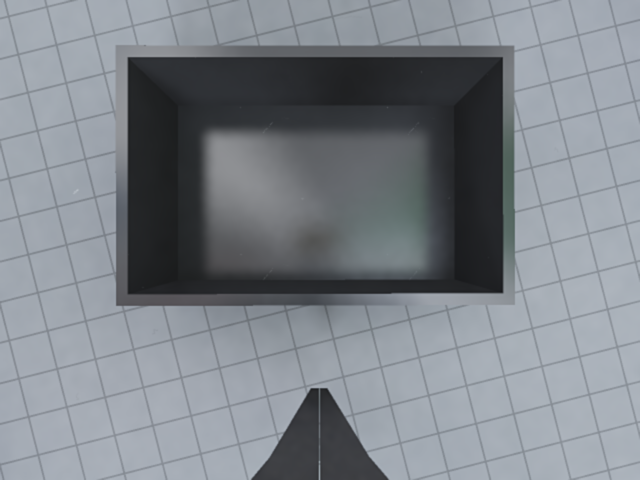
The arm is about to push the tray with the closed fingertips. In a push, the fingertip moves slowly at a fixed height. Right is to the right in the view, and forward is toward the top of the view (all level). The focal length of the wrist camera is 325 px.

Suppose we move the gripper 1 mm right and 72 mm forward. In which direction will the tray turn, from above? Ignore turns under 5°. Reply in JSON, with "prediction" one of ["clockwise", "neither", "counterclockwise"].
{"prediction": "neither"}

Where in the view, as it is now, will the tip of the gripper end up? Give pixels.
[321, 227]
